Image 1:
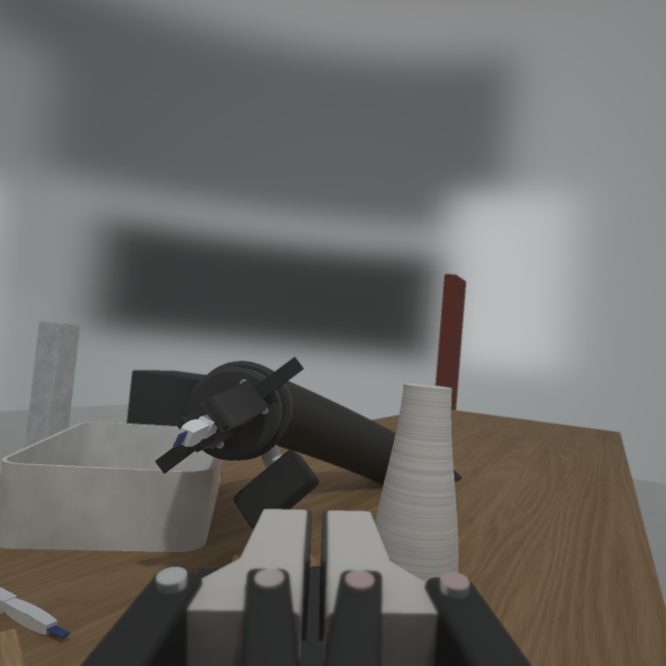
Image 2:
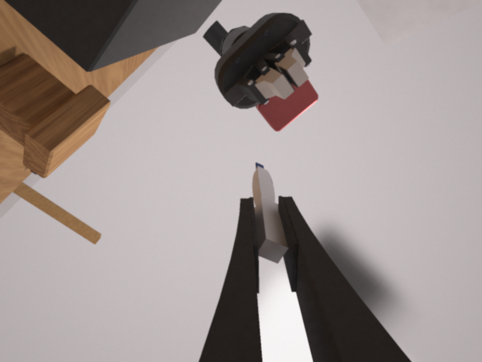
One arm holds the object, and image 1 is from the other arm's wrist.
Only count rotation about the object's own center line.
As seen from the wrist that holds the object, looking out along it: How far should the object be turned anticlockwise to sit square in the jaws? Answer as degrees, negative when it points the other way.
28.0
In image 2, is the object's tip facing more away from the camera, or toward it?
Away
